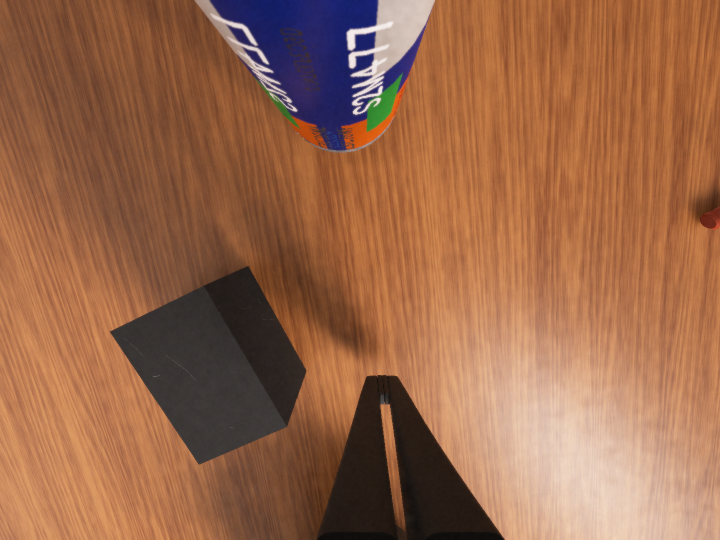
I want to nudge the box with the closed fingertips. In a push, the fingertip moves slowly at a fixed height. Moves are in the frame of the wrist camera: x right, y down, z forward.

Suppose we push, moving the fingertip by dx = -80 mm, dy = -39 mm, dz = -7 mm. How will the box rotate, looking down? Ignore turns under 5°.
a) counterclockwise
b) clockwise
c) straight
a
